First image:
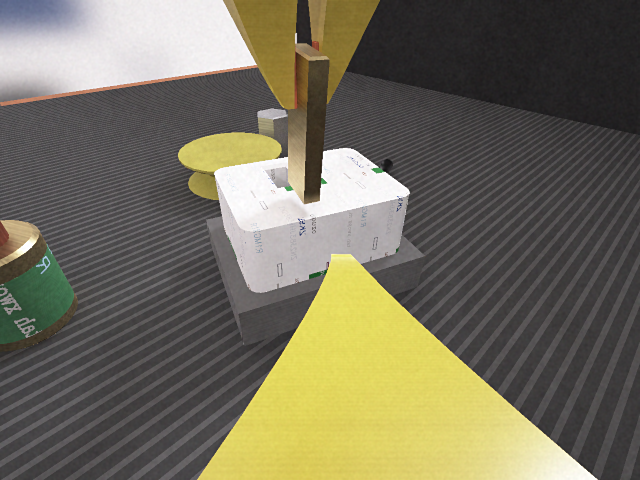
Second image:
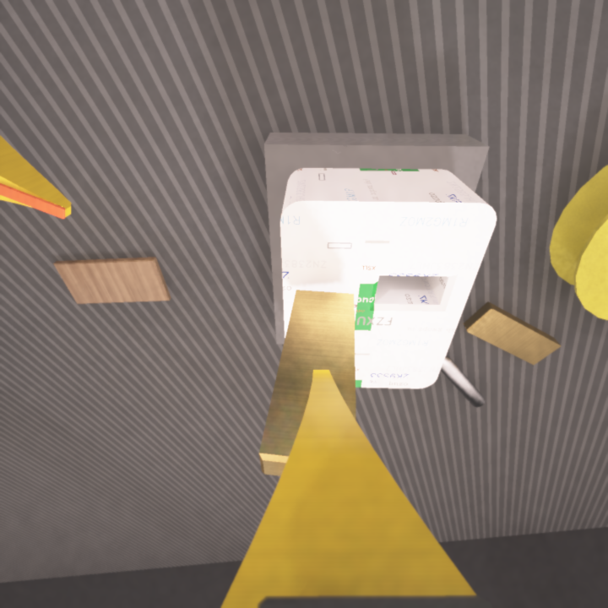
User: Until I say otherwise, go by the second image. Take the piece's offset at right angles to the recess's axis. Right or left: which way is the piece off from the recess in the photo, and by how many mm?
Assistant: Left, 33 mm

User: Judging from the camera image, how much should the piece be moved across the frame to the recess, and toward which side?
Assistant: 33 mm toward the right

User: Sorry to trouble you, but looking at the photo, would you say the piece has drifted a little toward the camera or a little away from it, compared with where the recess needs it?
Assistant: toward

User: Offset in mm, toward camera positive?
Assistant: 11 mm

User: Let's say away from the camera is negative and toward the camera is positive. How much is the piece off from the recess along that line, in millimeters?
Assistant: +11 mm

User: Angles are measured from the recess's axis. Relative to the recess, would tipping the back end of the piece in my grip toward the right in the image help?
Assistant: Yes

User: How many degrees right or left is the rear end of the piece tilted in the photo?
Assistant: 5° left.
